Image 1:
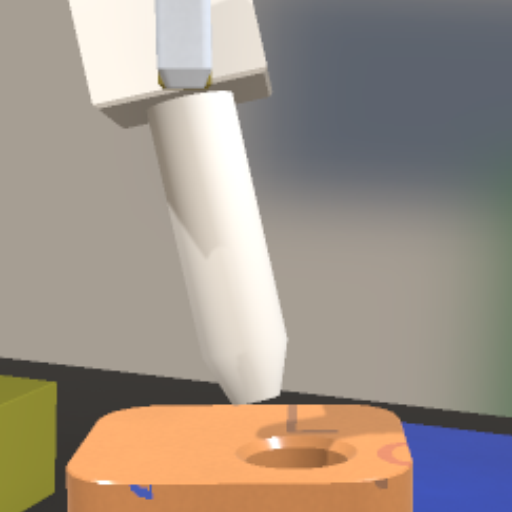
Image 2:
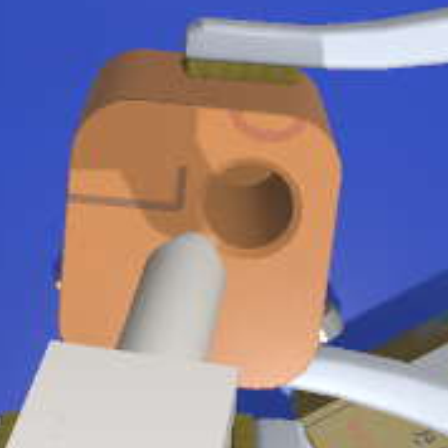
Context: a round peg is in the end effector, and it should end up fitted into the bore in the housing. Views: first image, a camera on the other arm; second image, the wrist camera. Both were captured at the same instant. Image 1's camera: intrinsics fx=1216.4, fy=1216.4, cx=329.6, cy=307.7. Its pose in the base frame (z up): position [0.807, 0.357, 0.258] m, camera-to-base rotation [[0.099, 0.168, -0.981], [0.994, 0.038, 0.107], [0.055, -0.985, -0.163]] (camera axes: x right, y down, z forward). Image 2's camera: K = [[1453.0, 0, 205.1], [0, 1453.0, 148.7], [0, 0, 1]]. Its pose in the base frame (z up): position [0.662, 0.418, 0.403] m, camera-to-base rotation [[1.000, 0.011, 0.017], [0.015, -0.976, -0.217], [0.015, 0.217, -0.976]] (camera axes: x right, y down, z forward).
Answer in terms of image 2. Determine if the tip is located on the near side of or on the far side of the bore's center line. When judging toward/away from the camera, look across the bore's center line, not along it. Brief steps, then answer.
Image 2: tip at x=192, y=250, bore at x=249, y=209
Image 1: tip at x=256, y=399, bore at x=296, y=451
Let g be the gap along the axis, d the offset away from image 2's camera, and s the offset to the right in image 2
s ≈ -7.5 mm
In image 2 it looks 4.7 mm out along the axis: 0.31 g + 0.95 d + 0.06 s = 4.7
In image 1 it looks 6.3 mm out along the axis: 0.96 g - 0.03 d - 0.27 s = 6.3
Solving: g = 4.6 mm, d = 3.9 mm
So: Far side
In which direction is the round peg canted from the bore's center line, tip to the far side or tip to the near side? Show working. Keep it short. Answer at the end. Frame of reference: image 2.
Tip at x=192, y=250
30 mm back along its center line: x=151, y=390
If it were straight, that would be at x=189, y=344
The difference has a component of 48.5 px to the far side
At about 8.35 px/mm, that's 48.5 / 8.35 = 5.8 mm
Its back end leans asin(5.8 / 30) = 11° that way, so its tip points to the near side
So: Near side
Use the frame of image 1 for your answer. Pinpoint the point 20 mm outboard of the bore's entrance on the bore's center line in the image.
x=294, y=280
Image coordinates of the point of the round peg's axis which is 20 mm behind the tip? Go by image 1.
x=220, y=237
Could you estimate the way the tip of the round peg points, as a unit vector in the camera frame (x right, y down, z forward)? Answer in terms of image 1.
[0.22, 0.98, 0.03]
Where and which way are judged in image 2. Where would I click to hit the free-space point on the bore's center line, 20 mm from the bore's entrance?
x=253, y=262
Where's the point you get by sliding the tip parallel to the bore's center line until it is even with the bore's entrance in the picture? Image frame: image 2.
x=192, y=238
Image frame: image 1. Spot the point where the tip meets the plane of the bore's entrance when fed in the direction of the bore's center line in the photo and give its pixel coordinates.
x=257, y=436
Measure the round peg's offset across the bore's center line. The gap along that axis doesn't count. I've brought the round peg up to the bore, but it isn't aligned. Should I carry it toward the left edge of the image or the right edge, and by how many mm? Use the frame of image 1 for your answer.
The right edge, 4.6 mm
